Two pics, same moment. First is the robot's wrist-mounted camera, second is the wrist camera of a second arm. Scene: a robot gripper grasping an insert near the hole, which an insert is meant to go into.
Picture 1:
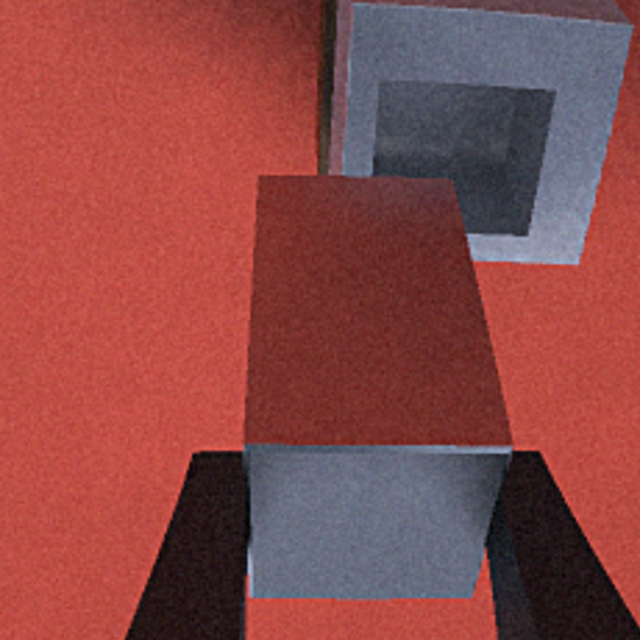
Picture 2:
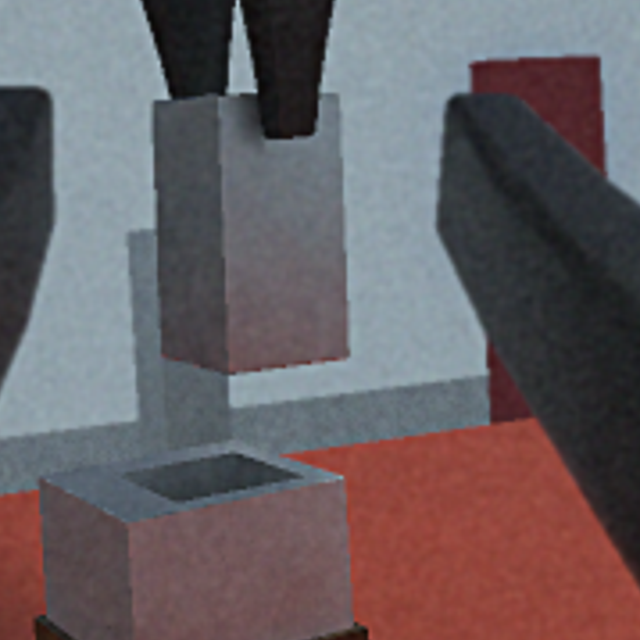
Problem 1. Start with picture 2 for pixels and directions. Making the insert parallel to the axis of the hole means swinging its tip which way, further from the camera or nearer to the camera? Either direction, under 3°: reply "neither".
neither
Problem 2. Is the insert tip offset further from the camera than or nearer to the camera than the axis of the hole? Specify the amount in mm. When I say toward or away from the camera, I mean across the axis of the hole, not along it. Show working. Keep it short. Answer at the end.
Picture 2: tip at [253, 358], hole at [208, 475]
Picture 1: tip at [351, 252], hole at [459, 161]
Let g be the gap along the axis, d the offset away from picture 2's camera, and s the offset to the right in picture 2
s ≈ 11.3 mm
In picture 2 it looks 23.0 mm out along the axis: 0.97 g + 0.24 d = 23.0
In picture 1 it looks -20.2 mm across the axis (right is positive): 0.63 d - 0.77 s = -20.2
Solving: g = 28.2 mm, d = -18.3 mm
So: 18.3 mm nearer
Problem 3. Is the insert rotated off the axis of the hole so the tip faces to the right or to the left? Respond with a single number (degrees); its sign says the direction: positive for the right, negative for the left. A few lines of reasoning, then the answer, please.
Tip at [253, 358]
50 mm back along its center line: [244, 118]
If it were straight, that would be at [239, 118]
The difference has a component of 5.3 px to the right
At about 4.81 px/mm, that's 5.3 / 4.81 = 1.1 mm
Its back end leans asin(1.1 / 50) = 1° that way, so its tip points to the left
So: -1
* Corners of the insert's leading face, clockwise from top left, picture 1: [262, 176], [447, 180], [429, 321], [264, 318]
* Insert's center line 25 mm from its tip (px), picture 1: [359, 359]
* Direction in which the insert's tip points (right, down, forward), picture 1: [0.01, -0.72, 0.70]
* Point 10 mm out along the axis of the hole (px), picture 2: [205, 430]
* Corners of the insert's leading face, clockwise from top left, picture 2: [164, 358], [274, 343], [345, 359], [230, 375]
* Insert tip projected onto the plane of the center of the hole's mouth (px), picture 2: [261, 493]
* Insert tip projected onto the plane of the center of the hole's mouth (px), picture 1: [341, 163]
